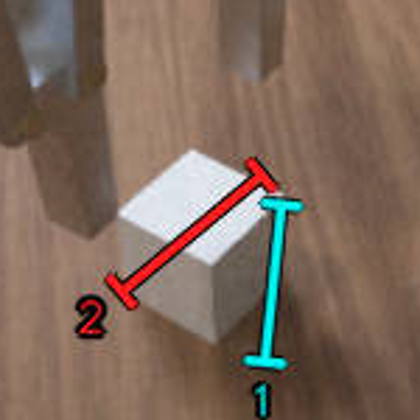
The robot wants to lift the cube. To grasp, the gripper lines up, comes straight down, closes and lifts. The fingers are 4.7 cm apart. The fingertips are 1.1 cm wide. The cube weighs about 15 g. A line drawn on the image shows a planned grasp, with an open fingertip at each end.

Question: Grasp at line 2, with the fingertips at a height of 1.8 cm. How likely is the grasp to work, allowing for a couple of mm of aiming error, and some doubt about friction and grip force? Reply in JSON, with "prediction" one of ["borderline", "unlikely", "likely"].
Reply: {"prediction": "likely"}
